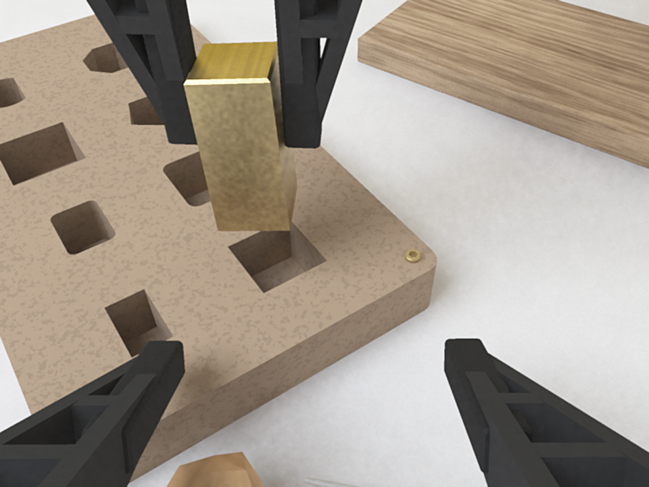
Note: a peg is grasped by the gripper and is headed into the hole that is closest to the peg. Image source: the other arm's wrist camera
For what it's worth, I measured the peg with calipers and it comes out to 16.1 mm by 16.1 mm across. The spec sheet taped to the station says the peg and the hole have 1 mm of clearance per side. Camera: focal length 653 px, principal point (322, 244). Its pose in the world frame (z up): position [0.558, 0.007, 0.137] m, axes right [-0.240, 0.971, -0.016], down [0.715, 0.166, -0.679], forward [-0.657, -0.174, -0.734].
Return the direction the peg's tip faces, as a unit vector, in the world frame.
[0.07, 0.07, -1.00]
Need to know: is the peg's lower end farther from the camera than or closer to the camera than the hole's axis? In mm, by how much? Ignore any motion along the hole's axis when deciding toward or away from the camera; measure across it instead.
0.3 mm closer
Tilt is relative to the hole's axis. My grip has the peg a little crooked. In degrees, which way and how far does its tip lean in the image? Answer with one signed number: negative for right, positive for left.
-2°
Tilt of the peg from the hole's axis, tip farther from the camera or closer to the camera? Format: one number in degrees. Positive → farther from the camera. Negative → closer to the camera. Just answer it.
-5
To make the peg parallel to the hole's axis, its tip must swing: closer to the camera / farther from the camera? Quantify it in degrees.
5 deg farther
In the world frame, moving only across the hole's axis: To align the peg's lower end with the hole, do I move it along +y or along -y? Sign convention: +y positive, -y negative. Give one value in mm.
2.7
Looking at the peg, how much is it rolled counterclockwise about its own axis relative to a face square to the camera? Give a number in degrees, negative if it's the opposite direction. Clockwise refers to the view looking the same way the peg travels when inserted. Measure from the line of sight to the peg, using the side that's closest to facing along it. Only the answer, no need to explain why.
-14
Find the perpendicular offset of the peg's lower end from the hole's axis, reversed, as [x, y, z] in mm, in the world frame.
[-1.3, 2.7, 0.0]
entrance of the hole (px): (276, 253)
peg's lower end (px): (259, 209)
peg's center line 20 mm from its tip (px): (246, 135)
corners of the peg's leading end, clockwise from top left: (233, 189), (295, 189), (288, 231), (221, 231)
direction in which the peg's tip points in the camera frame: [0.07, 0.74, 0.67]
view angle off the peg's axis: 51 deg
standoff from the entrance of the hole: 15.9 mm
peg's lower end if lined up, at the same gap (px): (272, 207)
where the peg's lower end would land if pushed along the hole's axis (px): (264, 255)
